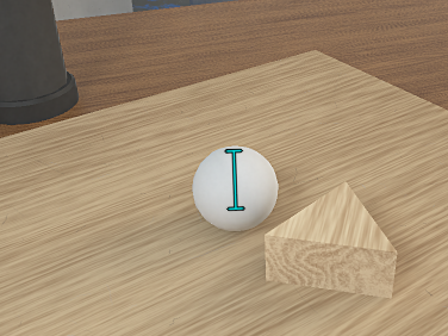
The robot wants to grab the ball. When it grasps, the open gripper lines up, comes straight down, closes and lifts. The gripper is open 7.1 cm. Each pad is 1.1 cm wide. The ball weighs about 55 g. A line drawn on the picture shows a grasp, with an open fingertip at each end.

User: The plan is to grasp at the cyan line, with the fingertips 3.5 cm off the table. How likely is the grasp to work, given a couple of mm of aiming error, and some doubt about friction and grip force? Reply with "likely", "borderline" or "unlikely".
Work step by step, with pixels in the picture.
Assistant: Open fingertips: (233, 150) and (235, 208)
Way in: clear.
The fingers overlap it by 2.1 cm from their tips.
Width at the pads: 5.3 cm
Once gripped, the pads press on it about 10° from head-on.
Weight: about 55 g
Center of mass: (235, 188), 0.0 cm horizontally from the middle of where it's gripped
The pads can hold that.
Answer: likely
